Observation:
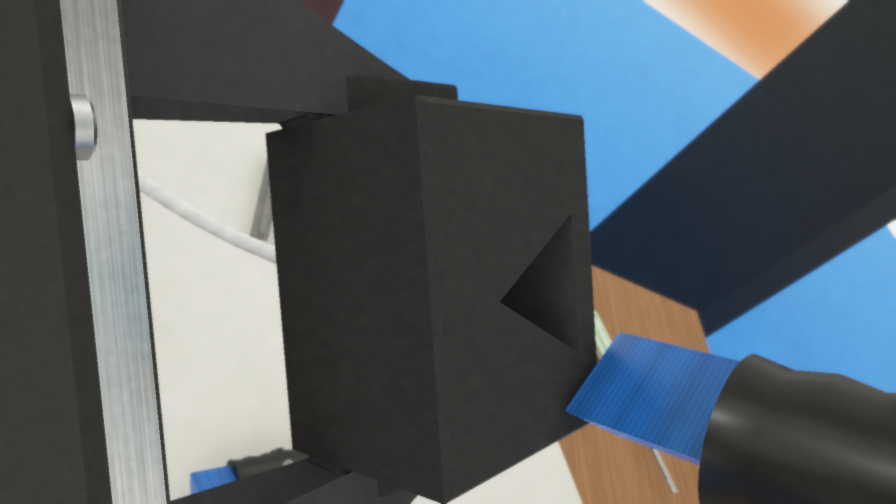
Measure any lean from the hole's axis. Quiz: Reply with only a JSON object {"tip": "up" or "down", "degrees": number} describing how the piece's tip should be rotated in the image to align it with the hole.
{"tip": "down", "degrees": 8}

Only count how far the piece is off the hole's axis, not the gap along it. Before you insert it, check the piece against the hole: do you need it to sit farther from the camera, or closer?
Closer

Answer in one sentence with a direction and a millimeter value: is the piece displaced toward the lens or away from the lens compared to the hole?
It is displaced 11 mm away from the lens.

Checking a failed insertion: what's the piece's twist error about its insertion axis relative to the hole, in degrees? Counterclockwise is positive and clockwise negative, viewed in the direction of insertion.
2°

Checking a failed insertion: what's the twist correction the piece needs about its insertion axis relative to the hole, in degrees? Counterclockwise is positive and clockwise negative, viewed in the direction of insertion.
-2°

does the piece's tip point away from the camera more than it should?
no

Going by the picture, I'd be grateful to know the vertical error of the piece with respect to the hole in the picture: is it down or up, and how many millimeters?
Down, 12 mm
